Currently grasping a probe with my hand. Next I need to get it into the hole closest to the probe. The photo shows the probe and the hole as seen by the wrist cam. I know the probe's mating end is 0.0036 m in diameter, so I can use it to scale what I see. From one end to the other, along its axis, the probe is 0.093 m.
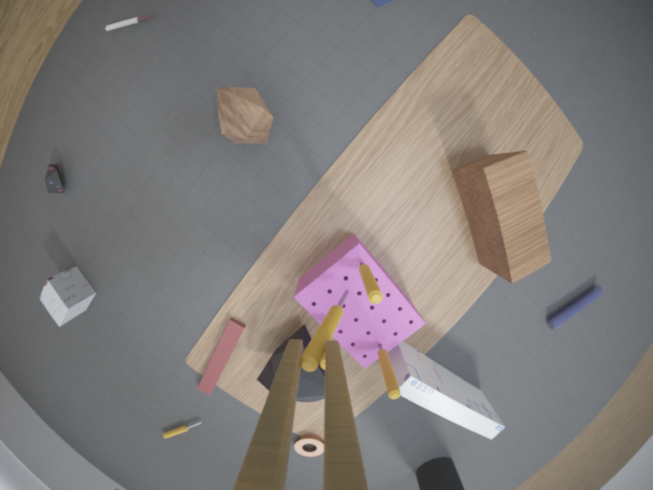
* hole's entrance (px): (345, 278)
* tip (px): (348, 289)
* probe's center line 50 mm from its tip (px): (330, 322)
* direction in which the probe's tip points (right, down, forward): [0.26, -0.23, 0.94]
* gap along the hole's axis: 26.0 mm
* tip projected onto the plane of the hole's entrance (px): (345, 278)

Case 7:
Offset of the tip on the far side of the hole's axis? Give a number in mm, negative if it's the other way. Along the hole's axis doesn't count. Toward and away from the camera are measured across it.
-0.2

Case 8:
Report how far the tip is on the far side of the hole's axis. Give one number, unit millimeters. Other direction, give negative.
-0.2
